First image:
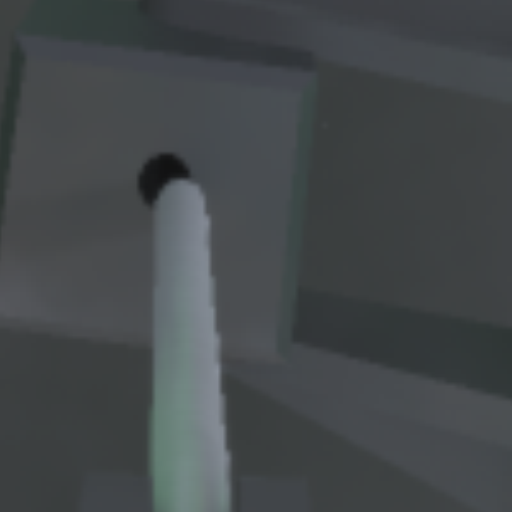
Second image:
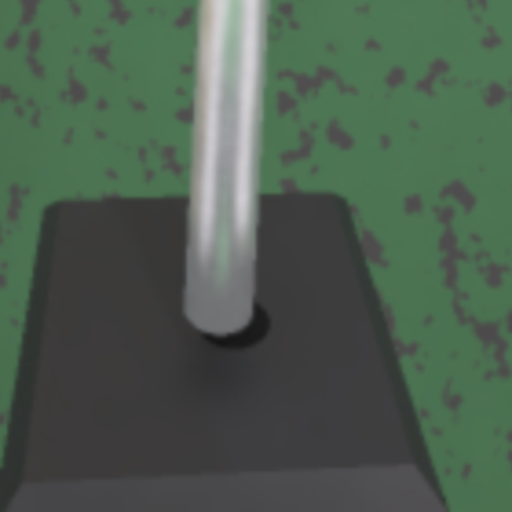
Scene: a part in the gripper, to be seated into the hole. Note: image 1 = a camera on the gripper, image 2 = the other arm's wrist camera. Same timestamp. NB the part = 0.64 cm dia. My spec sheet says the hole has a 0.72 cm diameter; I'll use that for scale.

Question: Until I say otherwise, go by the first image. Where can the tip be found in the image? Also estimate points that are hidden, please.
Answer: (180, 206)
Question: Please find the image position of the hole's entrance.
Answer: (164, 182)
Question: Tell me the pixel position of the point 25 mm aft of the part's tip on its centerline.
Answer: (182, 270)
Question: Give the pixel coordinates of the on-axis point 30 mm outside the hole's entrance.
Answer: (155, 266)
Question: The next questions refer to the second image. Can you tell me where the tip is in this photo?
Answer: (218, 308)
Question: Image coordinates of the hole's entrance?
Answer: (233, 322)
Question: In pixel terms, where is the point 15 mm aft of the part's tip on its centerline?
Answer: (225, 158)
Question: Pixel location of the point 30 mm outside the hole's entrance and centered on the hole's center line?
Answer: (235, 21)
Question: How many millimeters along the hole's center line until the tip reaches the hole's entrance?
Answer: 3.2 mm
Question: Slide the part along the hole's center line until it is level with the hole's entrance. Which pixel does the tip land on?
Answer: (218, 341)
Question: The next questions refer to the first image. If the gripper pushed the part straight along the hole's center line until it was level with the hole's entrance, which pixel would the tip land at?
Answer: (181, 198)
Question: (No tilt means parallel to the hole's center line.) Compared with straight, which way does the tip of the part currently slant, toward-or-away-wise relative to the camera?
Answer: Away from the camera
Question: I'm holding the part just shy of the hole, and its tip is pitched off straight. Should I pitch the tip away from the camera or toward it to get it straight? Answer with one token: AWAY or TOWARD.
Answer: TOWARD
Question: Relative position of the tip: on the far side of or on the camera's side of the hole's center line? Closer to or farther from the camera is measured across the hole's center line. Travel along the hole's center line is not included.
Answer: far side
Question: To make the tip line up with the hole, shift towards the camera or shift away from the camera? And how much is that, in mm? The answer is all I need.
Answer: towards, 1.8 mm
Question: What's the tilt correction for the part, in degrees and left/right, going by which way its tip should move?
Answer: 2° right
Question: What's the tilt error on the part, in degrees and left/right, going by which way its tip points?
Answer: 2° left
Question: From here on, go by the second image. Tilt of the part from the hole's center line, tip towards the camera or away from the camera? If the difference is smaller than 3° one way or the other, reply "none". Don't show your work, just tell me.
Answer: none
